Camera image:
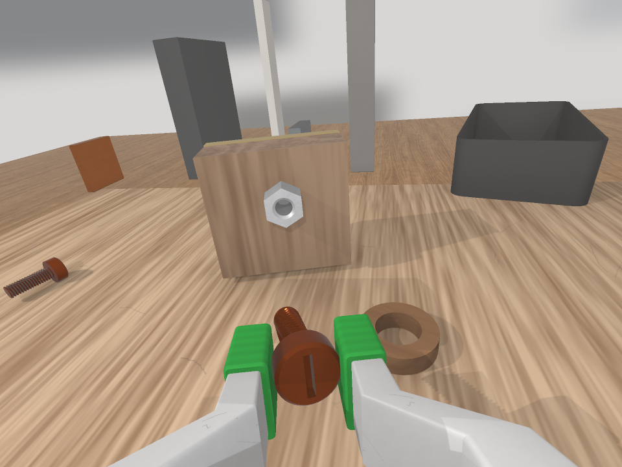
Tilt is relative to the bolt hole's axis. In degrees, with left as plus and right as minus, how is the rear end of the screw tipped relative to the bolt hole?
-9°
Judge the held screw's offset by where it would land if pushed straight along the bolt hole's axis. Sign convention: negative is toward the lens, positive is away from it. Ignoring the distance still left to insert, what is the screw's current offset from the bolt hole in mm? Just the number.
6.5
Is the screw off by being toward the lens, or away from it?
Away from the lens, 6.5 mm.
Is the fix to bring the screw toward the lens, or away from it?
Toward the lens, 6.5 mm.
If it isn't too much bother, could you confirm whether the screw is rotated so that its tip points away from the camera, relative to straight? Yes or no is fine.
Yes
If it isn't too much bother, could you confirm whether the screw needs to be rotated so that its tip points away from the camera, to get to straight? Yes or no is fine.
No
